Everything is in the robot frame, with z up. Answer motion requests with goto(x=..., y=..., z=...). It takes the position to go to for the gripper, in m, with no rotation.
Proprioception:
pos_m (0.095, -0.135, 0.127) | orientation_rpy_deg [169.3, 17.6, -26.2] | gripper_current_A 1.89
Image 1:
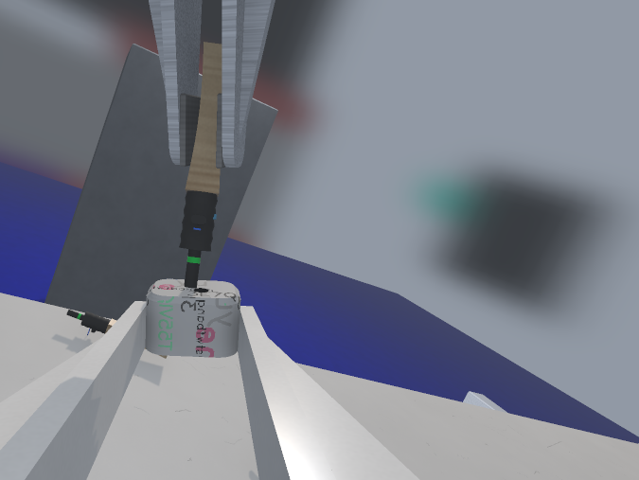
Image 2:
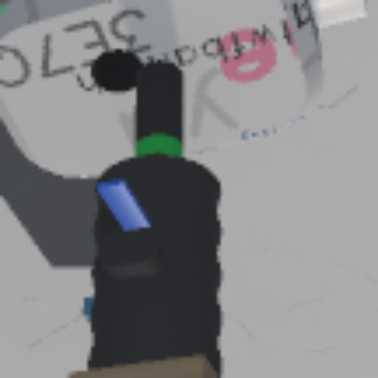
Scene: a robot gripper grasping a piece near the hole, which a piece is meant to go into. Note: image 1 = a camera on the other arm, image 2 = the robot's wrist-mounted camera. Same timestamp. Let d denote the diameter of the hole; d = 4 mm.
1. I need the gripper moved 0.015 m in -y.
goto(x=0.095, y=-0.150, z=0.127)
